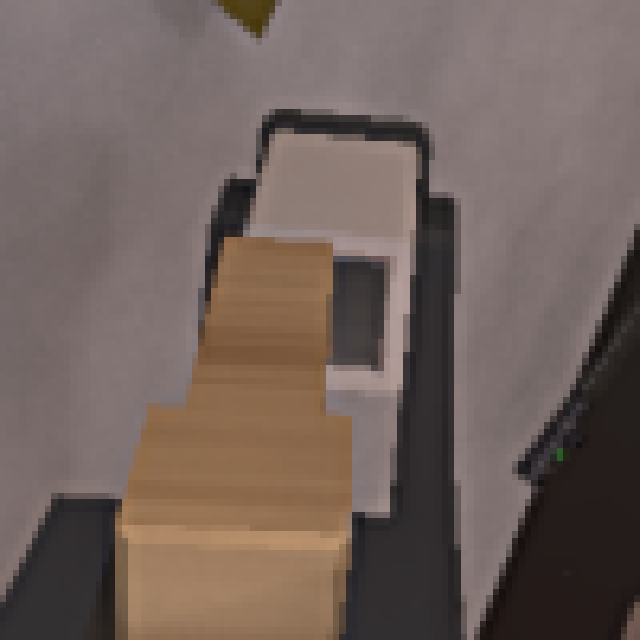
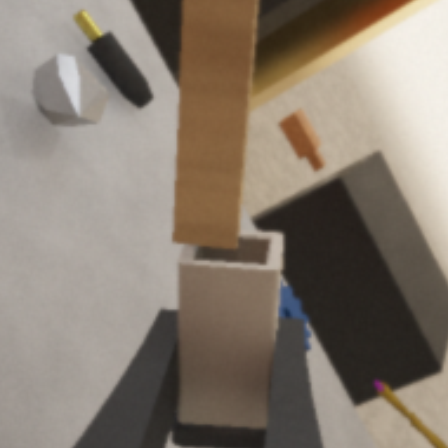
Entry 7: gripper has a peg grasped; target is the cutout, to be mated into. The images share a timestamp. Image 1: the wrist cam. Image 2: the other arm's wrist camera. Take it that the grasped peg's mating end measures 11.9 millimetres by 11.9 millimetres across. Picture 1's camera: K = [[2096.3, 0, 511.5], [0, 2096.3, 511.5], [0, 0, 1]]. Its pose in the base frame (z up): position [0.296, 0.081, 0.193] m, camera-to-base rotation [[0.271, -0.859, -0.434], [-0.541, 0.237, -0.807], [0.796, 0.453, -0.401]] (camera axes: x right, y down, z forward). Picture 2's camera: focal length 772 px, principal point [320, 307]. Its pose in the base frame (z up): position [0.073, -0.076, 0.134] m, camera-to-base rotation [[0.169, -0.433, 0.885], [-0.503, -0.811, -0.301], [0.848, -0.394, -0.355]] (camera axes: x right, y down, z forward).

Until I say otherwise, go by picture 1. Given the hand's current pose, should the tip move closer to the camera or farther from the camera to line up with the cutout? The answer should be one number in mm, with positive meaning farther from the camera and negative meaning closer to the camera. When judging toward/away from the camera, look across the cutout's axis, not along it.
1.8
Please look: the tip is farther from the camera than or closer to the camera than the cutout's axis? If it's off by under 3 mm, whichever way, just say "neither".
neither
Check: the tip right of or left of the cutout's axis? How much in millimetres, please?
left, 5.5 mm
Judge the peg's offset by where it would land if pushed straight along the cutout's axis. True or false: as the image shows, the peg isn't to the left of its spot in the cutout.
False
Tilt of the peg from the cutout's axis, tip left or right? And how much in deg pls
left, 1.4°
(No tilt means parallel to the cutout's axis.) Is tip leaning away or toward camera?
away
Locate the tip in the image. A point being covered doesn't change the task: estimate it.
[277, 290]
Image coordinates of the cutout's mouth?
[324, 312]
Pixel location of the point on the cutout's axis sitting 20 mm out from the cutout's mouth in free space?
[312, 383]
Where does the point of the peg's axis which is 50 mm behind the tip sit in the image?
[255, 453]
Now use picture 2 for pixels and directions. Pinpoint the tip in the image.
[207, 236]
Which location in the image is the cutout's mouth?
[233, 247]
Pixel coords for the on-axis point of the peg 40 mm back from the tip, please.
[221, 20]
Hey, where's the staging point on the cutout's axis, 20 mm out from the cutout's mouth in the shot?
[236, 146]
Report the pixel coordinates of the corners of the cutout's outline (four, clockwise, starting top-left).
[202, 232], [270, 237], [266, 263], [193, 258]
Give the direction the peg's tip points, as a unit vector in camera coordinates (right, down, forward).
[-0.12, 0.92, 0.38]
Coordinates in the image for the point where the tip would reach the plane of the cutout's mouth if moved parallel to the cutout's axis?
[207, 240]
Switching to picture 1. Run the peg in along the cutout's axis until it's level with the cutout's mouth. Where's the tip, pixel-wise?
[278, 287]
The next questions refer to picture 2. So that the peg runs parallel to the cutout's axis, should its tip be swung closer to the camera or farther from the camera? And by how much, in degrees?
farther, 4.3°
